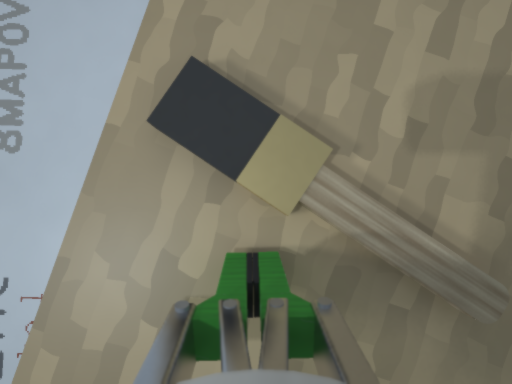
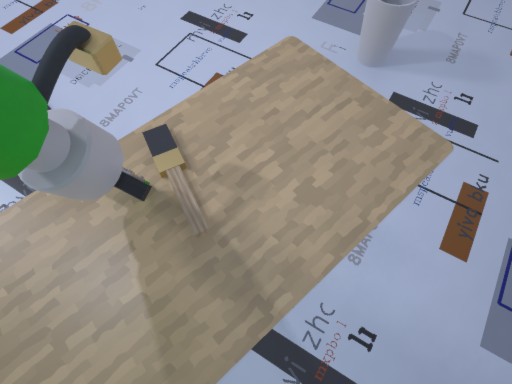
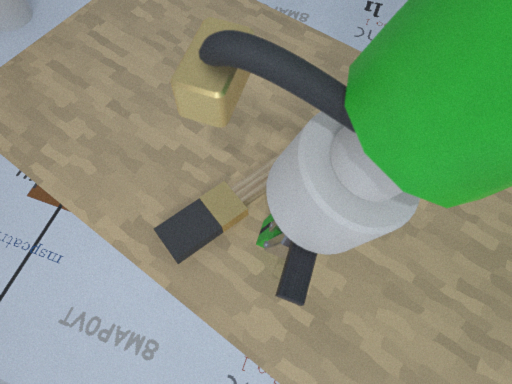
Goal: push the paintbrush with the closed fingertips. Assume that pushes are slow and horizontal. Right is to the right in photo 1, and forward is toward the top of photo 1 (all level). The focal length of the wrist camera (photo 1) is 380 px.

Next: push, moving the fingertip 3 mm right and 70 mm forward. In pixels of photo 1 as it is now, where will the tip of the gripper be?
[259, 107]

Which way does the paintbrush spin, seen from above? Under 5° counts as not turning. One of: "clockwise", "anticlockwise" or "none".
clockwise

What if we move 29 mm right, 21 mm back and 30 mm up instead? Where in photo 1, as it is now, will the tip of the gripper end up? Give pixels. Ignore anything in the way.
[337, 341]
